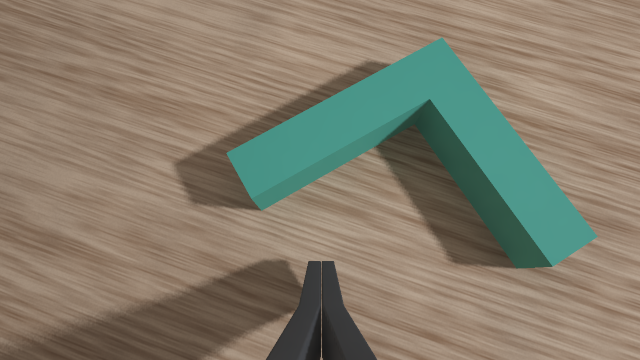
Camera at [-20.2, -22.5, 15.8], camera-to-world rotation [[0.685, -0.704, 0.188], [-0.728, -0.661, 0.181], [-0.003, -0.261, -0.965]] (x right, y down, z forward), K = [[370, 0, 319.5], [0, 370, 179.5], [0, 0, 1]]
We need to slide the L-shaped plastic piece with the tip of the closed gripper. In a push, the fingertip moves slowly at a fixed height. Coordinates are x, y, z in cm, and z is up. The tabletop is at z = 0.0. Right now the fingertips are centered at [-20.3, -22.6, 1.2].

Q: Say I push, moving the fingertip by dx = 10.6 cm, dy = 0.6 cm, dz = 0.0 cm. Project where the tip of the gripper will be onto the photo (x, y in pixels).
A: [477, 91]

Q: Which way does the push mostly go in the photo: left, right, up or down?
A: up

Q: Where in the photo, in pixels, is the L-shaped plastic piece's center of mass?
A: [410, 145]

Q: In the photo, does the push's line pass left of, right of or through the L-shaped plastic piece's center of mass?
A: Right of it

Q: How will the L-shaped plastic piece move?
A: It slides, and turns counterclockwise by about 10° (seen from above).

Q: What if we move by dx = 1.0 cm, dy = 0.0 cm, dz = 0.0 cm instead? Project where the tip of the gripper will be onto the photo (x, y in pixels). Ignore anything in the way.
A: [338, 264]
